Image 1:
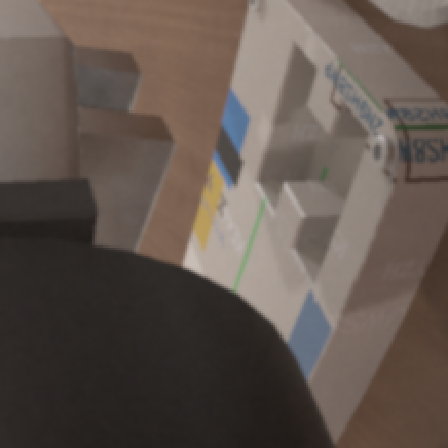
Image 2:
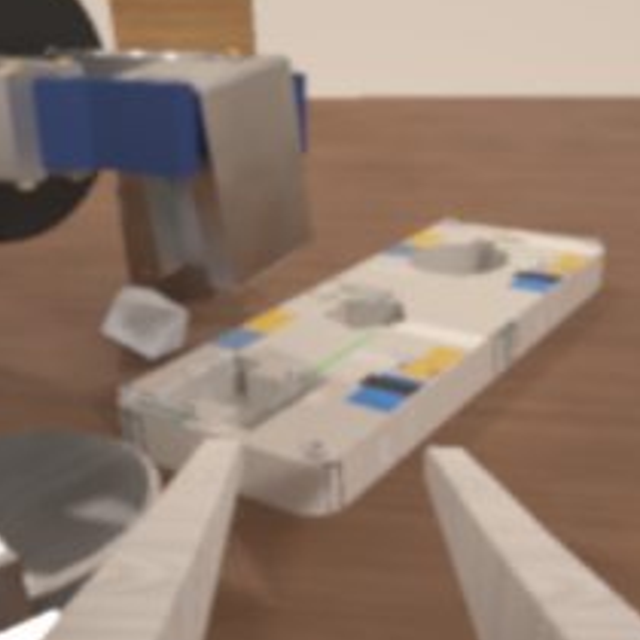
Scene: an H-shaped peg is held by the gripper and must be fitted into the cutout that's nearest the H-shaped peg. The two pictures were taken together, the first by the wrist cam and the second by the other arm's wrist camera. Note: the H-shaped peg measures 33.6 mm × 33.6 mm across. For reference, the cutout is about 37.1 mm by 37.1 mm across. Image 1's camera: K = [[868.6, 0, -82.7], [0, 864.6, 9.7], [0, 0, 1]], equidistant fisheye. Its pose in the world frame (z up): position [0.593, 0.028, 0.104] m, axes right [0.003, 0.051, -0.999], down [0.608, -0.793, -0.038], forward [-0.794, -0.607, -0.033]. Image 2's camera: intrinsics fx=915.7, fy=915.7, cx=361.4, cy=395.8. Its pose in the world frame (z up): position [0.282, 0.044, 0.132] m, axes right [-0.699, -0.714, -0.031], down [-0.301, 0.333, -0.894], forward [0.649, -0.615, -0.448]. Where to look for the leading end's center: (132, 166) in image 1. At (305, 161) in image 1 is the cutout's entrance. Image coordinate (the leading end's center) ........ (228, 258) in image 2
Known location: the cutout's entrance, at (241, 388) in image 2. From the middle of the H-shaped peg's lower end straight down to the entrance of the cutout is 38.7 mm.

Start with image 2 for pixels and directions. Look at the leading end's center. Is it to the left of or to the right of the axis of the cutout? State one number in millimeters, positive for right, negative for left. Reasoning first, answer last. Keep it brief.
Leading end at (228, 258), cutout at (241, 388)
Gap along the axis ≈ 38.7 mm
Pushed straight in, it lands at (241, 387)
Its miss has a component of 0.4 px left
Scale that way ≈ 3.48 px/mm
Offset = 0.4 / 3.48 = 0.1 mm
=> -0.1
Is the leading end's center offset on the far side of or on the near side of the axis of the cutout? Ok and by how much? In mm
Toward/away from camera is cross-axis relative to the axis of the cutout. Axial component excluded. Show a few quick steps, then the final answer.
Image 2: leading end at (228, 258), cutout at (241, 388)
Image 1: leading end at (132, 166), cutout at (305, 161)
Let g be the gap along the axis, d the offset away from image 2's camera, and s the offset to the right in image 2
s ≈ -0.1 mm
In image 2 it looks 35.2 mm out along the axis: 0.9 g + 0.43 d = 35.2
In image 1 it looks 0.7 mm across the axis (down is positive): 0.99 d + 0.13 s = 0.7
Solving: g = 38.8 mm, d = 0.7 mm
=> 0.7 mm to the far side
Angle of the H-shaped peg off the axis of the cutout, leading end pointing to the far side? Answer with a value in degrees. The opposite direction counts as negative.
4
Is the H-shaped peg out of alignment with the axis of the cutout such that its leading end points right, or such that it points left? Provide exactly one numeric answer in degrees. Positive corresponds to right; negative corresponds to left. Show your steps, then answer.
Leading end at (228, 258)
50 mm back along its center line: (193, 68)
If it were straight, that would be at (208, 64)
The difference has a component of 16.0 px left
At about 4.13 px/mm, that's 16.0 / 4.13 = 3.9 mm
Its back end leans asin(3.9 / 50) = 4° that way, so its leading end points right
=> 4
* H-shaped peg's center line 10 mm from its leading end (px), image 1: (85, 161)
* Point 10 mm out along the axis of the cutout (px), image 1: (263, 162)
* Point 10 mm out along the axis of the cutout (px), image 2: (238, 356)
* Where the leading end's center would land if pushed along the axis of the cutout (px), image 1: (305, 164)
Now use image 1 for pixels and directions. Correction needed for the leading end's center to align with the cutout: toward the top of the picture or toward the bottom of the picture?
Up
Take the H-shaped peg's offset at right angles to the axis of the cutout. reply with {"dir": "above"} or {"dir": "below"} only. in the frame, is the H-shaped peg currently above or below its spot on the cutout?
{"dir": "below"}
